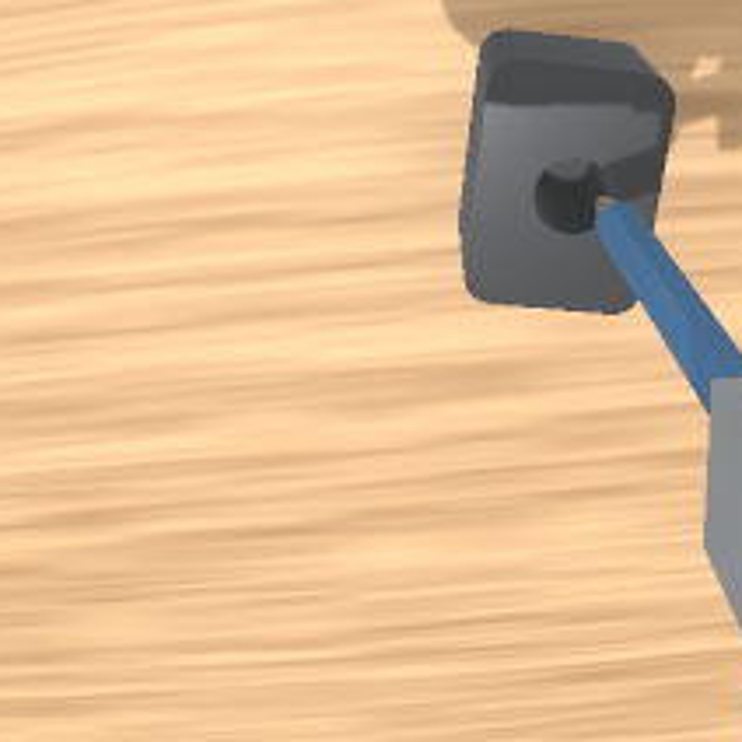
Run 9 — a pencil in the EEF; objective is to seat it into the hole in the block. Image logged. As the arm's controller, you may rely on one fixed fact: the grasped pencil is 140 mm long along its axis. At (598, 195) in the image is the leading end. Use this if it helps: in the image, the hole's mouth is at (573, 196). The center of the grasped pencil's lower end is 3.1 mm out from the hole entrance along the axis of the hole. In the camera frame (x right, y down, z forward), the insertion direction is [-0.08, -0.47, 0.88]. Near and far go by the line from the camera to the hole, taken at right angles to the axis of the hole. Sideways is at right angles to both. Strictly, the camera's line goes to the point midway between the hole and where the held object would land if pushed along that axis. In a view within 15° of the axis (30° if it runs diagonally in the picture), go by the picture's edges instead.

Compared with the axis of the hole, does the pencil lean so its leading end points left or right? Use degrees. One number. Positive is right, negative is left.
-3.8
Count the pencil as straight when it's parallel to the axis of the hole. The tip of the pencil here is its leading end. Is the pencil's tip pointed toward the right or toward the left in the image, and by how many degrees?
Toward the left, 3.8°
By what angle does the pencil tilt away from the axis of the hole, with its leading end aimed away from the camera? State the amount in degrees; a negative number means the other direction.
-2.0
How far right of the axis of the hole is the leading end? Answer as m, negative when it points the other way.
0.0044
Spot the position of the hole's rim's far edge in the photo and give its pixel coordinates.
(588, 230)
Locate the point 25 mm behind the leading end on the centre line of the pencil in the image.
(629, 240)
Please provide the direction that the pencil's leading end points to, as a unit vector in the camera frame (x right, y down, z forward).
[-0.15, -0.48, 0.87]
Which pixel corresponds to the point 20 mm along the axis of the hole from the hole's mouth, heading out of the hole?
(587, 231)
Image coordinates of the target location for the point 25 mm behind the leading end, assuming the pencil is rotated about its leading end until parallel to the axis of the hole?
(619, 240)
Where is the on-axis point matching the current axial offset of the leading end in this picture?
(575, 201)
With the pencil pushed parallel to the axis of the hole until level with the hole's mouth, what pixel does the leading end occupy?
(595, 190)
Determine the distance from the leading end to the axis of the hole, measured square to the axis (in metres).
0.0045
